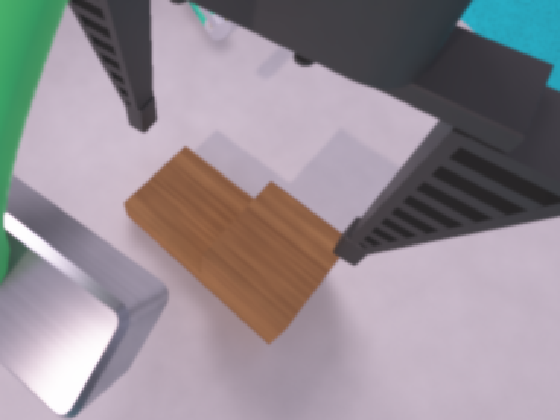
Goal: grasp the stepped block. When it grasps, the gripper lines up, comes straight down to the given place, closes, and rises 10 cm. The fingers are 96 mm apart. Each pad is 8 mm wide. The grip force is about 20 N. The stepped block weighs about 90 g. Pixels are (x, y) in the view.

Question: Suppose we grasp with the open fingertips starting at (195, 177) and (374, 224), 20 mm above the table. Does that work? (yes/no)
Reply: no
